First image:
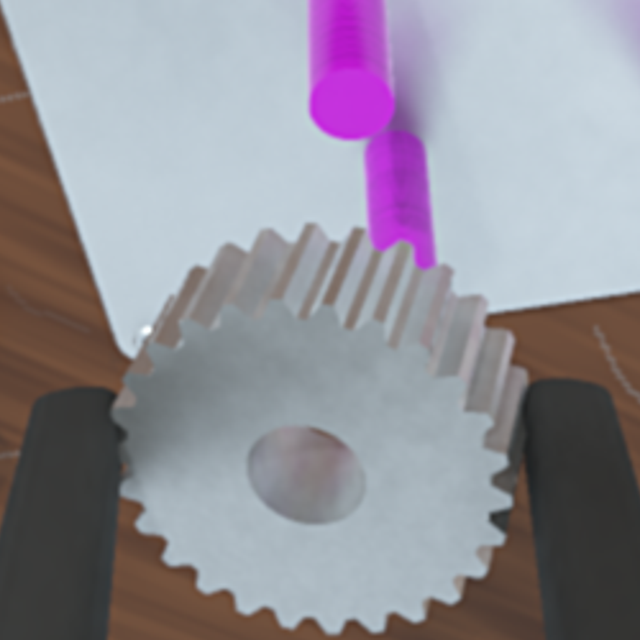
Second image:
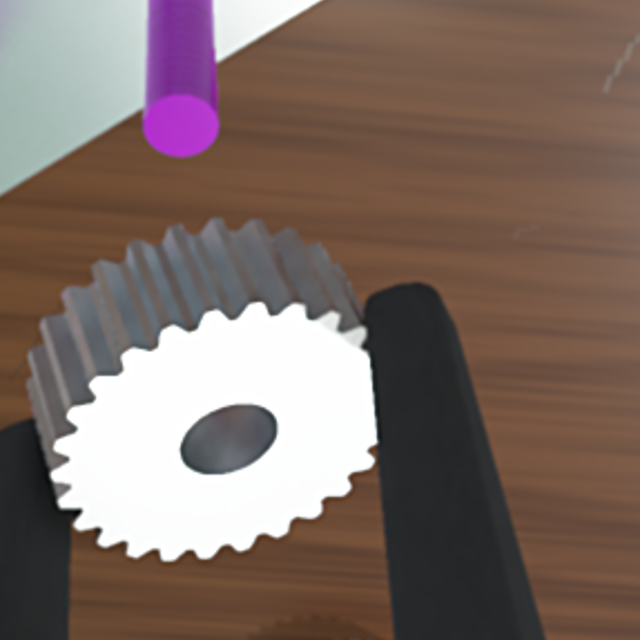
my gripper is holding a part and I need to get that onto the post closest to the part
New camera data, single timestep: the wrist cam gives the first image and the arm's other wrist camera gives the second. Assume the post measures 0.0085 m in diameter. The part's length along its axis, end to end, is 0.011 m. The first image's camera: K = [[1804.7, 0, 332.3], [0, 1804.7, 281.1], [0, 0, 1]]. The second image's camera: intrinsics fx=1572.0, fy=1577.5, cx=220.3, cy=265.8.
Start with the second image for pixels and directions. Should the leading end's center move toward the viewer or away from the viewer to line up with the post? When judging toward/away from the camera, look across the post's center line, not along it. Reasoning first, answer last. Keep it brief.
The second image: leading end at (193, 351), post at (180, 125)
The first image: leading end at (337, 391), post at (351, 105)
Let g be the gap along the axis, d the offset away from the second image's camera, and s the offset to the right in the second image
s ≈ 1.2 mm
In the second image it looks 20.8 mm out along the axis: 0.58 g + 0.82 d = 20.8
In the first image it looks 23.2 mm out along the axis: 0.56 g - 0.73 d - 0.39 s = 23.2
Solving: g = 39.2 mm, d = -2.4 mm
Final answer: away
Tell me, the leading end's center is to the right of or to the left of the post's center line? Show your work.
Leading end at (193, 351), post at (180, 125)
Gap along the axis ≈ 39.4 mm
Pushed straight on, it lands at (191, 109)
Its miss has a component of 10.5 px to the right
Scale that way ≈ 8.88 px/mm
Offset = 10.5 / 8.88 = 1.2 mm
Final answer: right
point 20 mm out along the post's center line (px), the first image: (356, 230)
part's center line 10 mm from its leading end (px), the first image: (310, 464)
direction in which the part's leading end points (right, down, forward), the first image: [0.21, -0.51, 0.83]
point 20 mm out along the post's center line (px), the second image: (181, 238)
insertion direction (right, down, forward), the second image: [-0.02, -0.65, 0.76]
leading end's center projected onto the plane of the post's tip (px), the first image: (330, 118)
